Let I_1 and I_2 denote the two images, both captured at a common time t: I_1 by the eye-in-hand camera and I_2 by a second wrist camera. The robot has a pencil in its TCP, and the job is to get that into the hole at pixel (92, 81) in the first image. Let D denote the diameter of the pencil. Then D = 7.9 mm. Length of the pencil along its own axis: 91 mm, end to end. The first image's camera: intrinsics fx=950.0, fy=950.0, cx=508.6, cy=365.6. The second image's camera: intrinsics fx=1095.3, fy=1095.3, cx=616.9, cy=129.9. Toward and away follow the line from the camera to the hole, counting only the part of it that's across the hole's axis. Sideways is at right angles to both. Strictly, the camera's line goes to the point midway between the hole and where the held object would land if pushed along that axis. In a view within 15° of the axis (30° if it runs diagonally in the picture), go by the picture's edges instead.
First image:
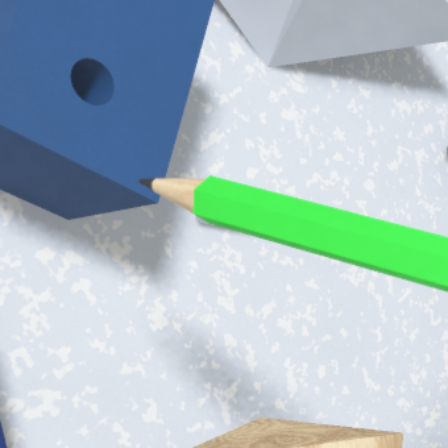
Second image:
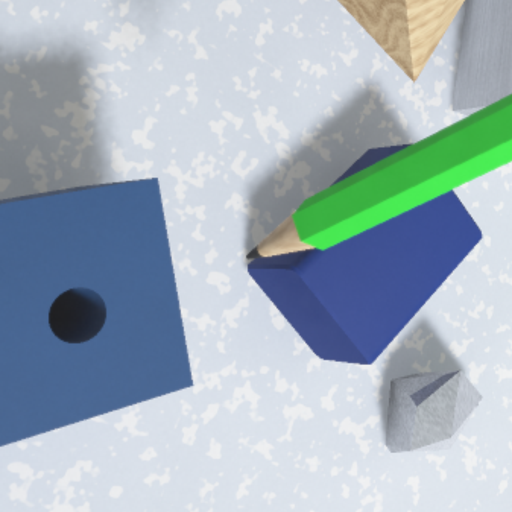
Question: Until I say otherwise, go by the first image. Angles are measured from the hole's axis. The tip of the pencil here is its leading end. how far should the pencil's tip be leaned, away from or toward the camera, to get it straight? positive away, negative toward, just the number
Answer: +3°
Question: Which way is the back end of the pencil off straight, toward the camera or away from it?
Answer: Away from the camera, by 3°.
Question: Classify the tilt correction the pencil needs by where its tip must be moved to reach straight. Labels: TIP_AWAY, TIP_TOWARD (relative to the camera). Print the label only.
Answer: TIP_AWAY
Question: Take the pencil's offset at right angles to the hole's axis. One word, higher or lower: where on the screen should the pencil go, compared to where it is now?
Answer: higher
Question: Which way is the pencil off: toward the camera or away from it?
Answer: Toward the camera, 9.6 mm.
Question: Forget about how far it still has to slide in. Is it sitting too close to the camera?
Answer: Yes
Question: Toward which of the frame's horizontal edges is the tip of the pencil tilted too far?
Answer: Toward the top edge
